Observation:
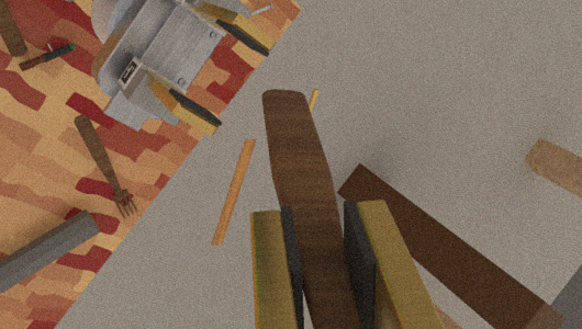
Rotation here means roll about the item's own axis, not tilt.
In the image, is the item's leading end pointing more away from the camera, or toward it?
Away
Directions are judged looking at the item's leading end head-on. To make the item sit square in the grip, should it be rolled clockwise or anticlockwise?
Clockwise
